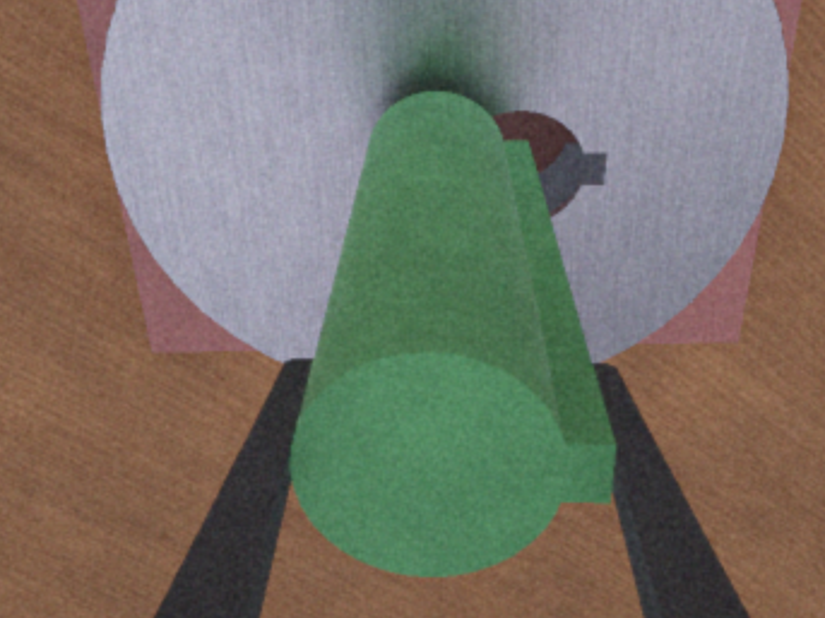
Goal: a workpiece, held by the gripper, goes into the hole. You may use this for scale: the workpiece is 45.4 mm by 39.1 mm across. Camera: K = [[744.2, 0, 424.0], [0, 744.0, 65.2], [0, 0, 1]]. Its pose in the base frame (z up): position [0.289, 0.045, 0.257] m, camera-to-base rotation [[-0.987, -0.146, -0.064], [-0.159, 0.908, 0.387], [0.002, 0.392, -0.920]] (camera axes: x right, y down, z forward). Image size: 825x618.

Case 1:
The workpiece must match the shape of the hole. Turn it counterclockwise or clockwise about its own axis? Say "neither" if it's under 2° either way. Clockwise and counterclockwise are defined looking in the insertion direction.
neither
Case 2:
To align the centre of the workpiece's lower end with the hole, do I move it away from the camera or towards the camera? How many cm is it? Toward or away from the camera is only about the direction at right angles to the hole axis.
1.4 cm away
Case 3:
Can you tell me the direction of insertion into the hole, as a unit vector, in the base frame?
[0.00, 0.00, -1.00]
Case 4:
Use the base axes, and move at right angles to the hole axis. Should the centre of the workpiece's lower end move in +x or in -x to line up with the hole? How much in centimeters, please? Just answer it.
2.6 cm -x
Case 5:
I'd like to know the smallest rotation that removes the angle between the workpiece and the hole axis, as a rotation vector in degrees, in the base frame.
[-6, -3, 0]
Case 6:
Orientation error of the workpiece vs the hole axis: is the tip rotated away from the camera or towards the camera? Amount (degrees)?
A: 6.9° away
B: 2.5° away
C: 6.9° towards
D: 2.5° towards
A
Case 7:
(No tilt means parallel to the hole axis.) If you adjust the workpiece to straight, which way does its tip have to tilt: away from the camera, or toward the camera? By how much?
Toward the camera, 6.9 degrees
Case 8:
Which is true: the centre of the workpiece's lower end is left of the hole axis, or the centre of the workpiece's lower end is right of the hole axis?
Left
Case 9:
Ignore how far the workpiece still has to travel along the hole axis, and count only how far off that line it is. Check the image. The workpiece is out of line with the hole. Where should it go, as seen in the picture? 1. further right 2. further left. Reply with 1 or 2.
1
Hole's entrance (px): x=518, y=170
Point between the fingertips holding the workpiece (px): x=449, y=370
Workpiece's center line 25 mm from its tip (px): x=435, y=196
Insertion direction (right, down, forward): [0.00, -0.39, 0.92]
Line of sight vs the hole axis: 31.9°
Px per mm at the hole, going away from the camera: 2.9
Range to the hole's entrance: 22.8 cm
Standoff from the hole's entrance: 1.0 cm
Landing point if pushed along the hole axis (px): x=435, y=139
